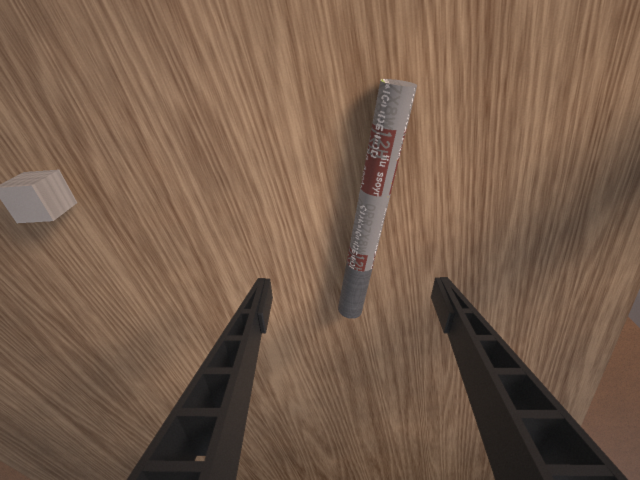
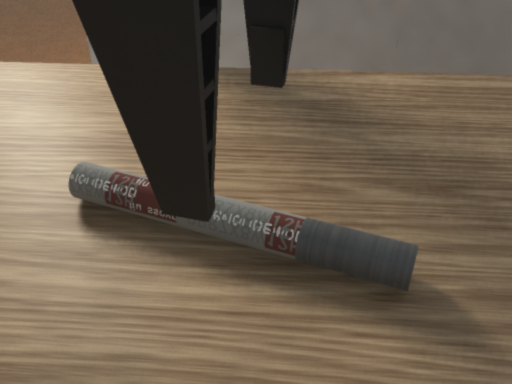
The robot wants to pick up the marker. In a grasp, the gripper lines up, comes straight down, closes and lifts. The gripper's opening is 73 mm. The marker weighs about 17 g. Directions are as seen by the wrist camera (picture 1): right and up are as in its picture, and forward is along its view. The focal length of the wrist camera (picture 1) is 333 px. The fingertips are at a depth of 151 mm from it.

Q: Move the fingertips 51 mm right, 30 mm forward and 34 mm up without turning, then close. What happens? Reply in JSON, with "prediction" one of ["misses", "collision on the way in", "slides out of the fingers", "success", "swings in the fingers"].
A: {"prediction": "collision on the way in"}

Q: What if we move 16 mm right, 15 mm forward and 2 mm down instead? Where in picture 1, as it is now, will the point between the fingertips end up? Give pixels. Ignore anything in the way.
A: [381, 287]

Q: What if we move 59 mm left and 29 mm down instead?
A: [221, 350]
